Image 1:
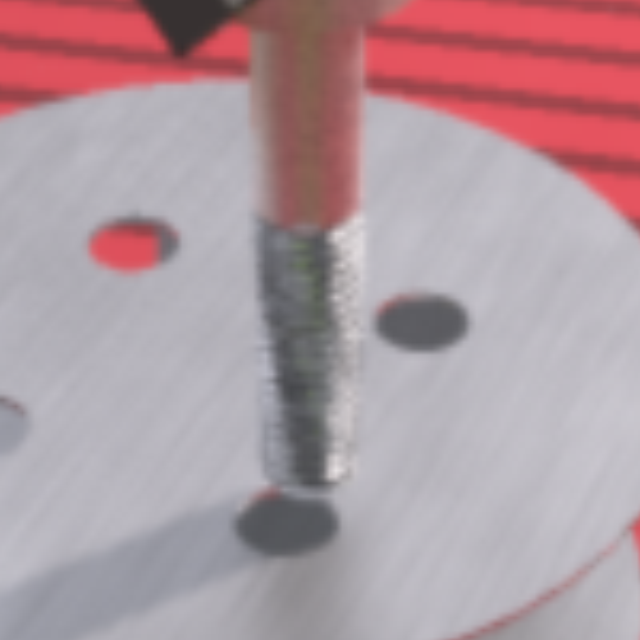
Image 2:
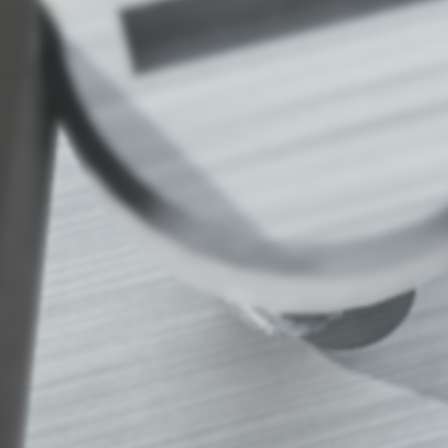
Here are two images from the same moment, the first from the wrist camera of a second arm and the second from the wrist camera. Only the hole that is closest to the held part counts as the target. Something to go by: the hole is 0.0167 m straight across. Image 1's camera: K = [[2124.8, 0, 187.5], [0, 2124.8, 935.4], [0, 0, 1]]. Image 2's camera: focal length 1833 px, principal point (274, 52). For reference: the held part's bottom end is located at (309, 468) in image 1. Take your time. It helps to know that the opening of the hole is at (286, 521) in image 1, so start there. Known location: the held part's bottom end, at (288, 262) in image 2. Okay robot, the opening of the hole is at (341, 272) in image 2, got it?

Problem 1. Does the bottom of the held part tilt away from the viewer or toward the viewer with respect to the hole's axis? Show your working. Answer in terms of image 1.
Bottom at (309, 468)
50 mm back along its center line: (308, 178)
If it were straight, that would be at (316, 187)
The difference has a component of 9.6 px away from the viewer
At about 4.19 px/mm, that's 9.6 / 4.19 = 2.3 mm
Its top leans asin(2.3 / 50) = 3° that way, so its bottom points toward the viewer
So: toward
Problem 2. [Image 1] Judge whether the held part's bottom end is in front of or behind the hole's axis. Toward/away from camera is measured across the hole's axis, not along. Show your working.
Bottom at (309, 468), hole at (286, 521)
Gap along the axis ≈ 6.8 mm
Pushed straight in, it lands at (309, 501)
Its miss has a component of 20.4 px away from the viewer
Scale that way ≈ 4.24 px/mm
Offset = 20.4 / 4.24 = 4.8 mm
So: behind
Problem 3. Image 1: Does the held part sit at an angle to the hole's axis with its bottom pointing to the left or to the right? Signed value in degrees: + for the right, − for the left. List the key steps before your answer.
Bottom at (309, 468)
50 mm back along its center line: (308, 178)
If it were straight, that would be at (316, 187)
The difference has a component of 8.3 px to the left
At about 7.2 px/mm, that's 8.3 / 7.2 = 1.2 mm
Its top leans asin(1.2 / 50) = 1° that way, so its bottom points to the right
So: 1
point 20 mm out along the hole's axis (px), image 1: (287, 421)
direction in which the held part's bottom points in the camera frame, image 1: [0.05, 0.64, 0.77]
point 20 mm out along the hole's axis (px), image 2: (354, 233)
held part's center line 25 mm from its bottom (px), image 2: (291, 219)
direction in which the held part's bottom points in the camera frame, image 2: [-0.01, 0.26, 0.96]
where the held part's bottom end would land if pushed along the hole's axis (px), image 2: (286, 274)
